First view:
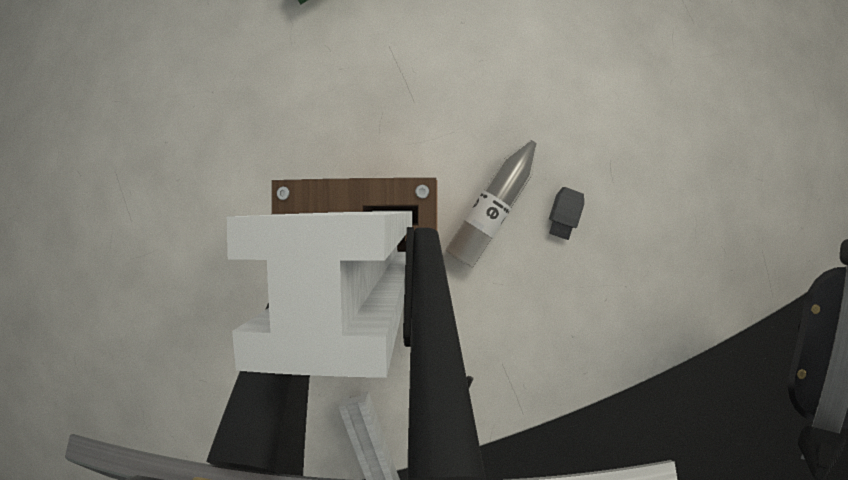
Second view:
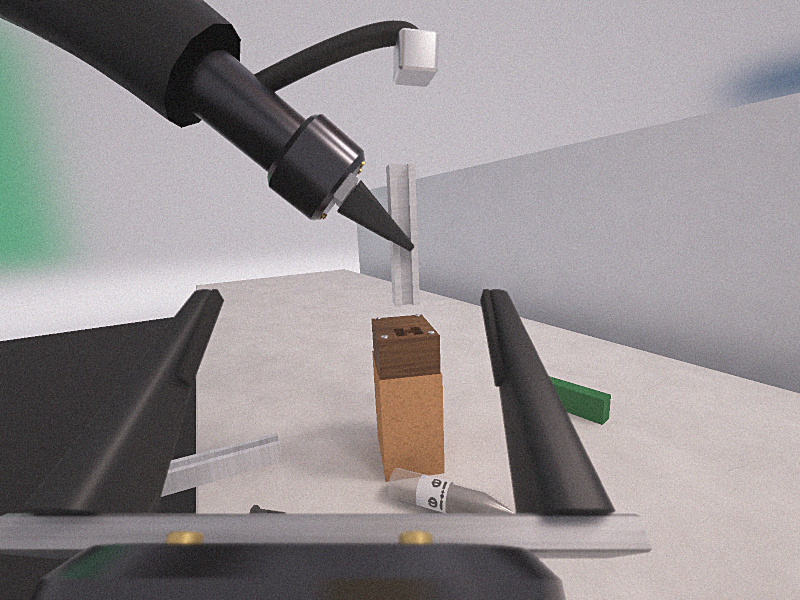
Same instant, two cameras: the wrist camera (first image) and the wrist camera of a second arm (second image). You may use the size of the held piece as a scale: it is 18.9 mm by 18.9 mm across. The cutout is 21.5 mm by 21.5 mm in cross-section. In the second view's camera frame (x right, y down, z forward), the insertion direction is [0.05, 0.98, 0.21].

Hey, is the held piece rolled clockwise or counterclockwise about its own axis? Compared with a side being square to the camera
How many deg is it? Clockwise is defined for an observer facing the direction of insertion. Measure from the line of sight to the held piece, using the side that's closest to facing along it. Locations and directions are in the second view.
counterclockwise, 9.3°
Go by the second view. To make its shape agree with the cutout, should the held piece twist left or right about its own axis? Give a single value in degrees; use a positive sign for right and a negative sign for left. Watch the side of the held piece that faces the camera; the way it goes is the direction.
0.0
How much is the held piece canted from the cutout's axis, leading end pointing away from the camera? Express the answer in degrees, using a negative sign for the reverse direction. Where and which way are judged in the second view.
0.4
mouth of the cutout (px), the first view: (390, 233)
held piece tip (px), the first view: (384, 239)
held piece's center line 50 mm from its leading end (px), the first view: (365, 253)
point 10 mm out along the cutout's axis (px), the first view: (388, 234)
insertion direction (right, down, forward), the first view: [0.00, -0.07, 1.00]
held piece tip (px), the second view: (405, 303)
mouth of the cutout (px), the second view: (408, 331)
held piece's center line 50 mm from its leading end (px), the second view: (403, 240)
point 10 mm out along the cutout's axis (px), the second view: (407, 319)
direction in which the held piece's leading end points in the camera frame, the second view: [0.04, 0.97, 0.22]
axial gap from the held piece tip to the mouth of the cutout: 0.0232 m
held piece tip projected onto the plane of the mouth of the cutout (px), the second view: (407, 331)
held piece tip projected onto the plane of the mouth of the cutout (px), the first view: (390, 235)
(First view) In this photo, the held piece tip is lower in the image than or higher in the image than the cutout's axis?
lower
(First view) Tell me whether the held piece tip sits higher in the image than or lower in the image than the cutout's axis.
lower
